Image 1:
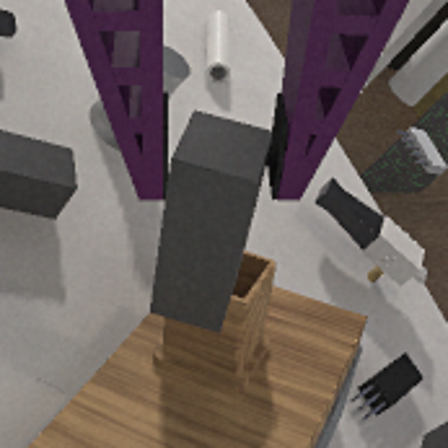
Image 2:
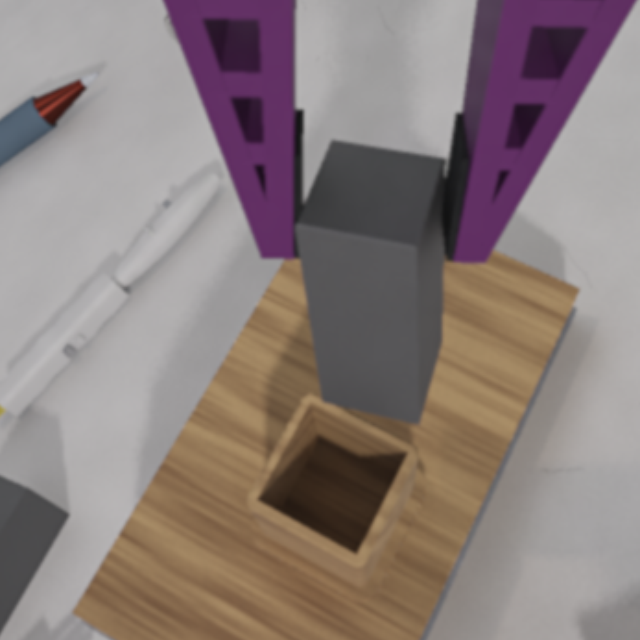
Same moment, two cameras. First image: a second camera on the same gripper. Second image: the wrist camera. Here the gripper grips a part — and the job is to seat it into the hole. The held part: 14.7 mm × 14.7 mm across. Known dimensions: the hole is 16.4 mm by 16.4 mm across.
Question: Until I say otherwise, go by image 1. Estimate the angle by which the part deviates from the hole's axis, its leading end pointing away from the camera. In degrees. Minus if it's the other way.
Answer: 13
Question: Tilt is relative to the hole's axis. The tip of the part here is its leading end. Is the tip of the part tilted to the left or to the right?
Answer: The tip is tilted to the left.
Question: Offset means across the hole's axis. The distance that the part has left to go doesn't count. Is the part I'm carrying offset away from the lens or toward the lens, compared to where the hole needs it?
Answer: It's offset toward the lens.
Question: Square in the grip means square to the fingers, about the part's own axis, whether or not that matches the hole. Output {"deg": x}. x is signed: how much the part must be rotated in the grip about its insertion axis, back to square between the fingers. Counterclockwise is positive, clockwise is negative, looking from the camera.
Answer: {"deg": 17}
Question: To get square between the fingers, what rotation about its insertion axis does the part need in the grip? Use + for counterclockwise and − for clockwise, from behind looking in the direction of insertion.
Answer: 17°
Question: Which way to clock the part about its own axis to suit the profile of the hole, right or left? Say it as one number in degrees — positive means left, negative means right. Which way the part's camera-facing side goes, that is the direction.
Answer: 12
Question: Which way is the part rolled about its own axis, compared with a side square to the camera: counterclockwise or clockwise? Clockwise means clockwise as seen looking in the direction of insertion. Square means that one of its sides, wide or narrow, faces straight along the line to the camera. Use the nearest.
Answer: clockwise
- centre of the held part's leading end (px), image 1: [194, 296]
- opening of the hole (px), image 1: [223, 268]
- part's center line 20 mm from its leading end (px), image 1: [207, 229]
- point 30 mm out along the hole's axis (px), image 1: [239, 148]
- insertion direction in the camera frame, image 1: [-0.08, 0.88, 0.47]
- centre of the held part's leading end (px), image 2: [383, 372]
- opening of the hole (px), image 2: [333, 475]
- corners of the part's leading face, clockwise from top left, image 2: [350, 323], [442, 342], [419, 426], [322, 403]
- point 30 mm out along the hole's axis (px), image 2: [322, 418]
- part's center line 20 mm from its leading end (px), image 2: [378, 293]
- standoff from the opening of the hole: 3 mm
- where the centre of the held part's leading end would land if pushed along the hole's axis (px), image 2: [383, 378]
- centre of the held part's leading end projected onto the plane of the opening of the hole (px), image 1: [192, 307]
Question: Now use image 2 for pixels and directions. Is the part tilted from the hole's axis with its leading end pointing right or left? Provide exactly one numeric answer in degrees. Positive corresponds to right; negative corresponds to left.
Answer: 1
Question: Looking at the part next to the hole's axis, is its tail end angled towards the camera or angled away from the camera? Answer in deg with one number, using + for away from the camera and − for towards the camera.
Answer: 14
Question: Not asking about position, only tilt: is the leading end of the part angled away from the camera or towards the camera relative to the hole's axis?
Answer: towards
